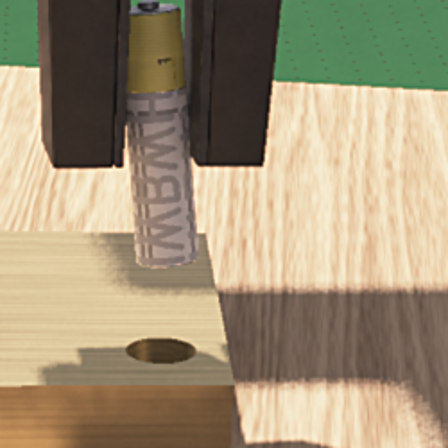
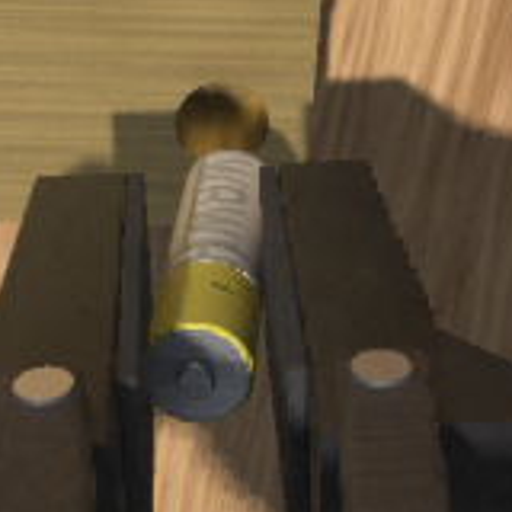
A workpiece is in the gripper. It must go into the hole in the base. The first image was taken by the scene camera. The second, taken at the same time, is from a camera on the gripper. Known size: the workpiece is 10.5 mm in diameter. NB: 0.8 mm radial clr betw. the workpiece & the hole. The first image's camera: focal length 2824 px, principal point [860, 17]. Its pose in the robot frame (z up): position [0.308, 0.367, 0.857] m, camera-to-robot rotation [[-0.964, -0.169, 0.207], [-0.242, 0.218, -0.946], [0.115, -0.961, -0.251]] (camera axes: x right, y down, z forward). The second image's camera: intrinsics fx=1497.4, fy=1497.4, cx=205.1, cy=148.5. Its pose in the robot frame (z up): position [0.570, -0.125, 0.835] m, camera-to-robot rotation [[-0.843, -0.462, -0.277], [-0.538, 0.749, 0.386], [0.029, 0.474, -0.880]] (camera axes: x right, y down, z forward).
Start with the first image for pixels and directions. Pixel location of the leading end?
[168, 260]

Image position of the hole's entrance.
[161, 350]

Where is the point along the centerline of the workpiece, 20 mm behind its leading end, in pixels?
[159, 147]

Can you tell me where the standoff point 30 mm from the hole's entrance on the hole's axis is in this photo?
[170, 187]

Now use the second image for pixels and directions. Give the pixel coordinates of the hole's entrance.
[222, 124]

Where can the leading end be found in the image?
[229, 190]

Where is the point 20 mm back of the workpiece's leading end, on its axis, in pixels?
[216, 262]

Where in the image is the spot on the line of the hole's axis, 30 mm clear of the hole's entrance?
[232, 249]

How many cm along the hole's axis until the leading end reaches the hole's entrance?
1.67 cm

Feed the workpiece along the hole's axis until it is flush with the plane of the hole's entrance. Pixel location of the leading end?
[224, 125]

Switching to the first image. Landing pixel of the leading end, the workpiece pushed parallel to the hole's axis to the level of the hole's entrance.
[162, 350]

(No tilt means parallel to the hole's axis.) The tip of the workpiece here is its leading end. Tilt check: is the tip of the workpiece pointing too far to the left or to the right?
right

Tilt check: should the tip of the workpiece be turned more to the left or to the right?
left

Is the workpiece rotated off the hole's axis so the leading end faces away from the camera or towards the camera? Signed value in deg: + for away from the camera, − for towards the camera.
-7

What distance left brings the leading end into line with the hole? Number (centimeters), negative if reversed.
0.03

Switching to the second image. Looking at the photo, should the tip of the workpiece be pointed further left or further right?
It should be pointed further left.

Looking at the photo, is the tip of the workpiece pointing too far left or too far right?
It's pointing too far right.
